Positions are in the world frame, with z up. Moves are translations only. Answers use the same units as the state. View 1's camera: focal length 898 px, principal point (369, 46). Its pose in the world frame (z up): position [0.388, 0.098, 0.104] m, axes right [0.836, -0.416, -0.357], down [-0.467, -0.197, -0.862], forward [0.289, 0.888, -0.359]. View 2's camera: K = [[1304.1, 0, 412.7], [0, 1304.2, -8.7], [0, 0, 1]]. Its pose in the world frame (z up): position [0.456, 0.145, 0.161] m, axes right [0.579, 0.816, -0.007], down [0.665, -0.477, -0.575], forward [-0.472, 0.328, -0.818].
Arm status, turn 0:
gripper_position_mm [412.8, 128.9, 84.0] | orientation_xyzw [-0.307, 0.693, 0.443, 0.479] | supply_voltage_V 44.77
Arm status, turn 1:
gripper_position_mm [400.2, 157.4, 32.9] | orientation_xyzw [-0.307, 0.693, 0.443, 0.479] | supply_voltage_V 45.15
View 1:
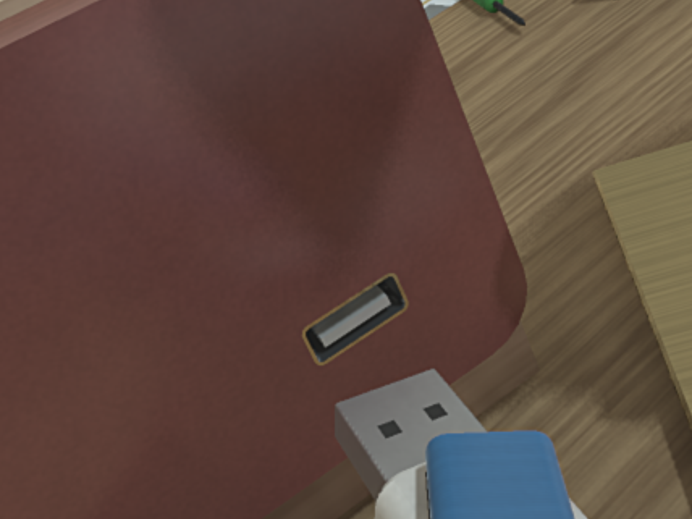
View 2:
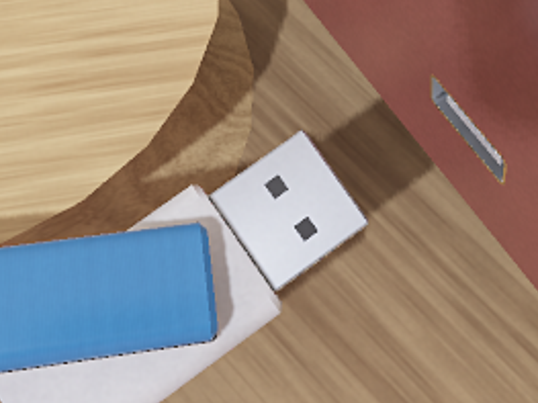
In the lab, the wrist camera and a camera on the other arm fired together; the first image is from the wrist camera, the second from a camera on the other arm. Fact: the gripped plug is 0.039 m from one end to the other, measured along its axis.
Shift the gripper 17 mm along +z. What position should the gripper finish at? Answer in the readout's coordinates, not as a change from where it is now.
[400.2, 157.4, 49.9]

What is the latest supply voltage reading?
45.15 V

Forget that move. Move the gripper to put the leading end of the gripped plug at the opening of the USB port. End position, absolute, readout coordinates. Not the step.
[403.6, 172.1, 32.9]
